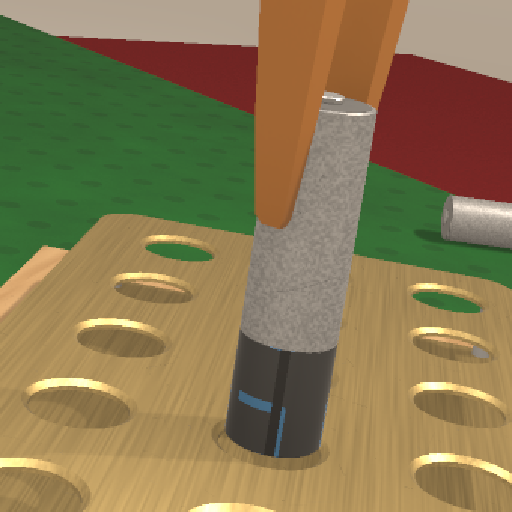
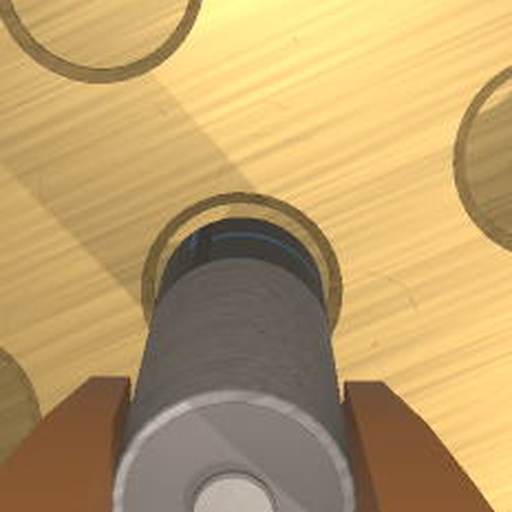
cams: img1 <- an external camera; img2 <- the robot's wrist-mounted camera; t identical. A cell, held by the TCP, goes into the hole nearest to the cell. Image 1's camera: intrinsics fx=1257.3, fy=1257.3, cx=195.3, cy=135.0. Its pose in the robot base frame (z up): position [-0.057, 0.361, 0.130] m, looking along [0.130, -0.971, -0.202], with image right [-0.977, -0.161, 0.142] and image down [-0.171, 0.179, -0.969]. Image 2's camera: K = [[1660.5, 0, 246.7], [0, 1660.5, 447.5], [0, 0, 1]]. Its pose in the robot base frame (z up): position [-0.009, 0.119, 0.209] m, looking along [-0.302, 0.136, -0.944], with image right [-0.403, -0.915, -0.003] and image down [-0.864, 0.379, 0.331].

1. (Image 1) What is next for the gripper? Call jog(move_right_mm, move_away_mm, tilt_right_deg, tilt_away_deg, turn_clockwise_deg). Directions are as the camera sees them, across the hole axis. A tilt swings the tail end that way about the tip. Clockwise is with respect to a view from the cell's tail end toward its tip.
jog(-0.2, 0.1, 0, 0, 0)
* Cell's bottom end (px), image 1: (272, 436)
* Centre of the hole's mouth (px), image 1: (270, 441)
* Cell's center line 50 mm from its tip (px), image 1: (313, 182)
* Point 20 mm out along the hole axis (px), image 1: (286, 342)
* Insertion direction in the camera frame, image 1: [-0.14, 0.97, 0.20]
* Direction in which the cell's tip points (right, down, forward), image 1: [-0.14, 0.97, 0.20]
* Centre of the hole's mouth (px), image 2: (241, 292)
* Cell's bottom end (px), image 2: (241, 297)
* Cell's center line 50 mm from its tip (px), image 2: (235, 443)
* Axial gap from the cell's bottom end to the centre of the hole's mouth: 1 mm
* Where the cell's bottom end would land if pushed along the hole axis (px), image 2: (241, 295)
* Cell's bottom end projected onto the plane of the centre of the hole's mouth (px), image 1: (271, 442)
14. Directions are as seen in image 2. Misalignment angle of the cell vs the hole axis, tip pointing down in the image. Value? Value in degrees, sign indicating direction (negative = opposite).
0
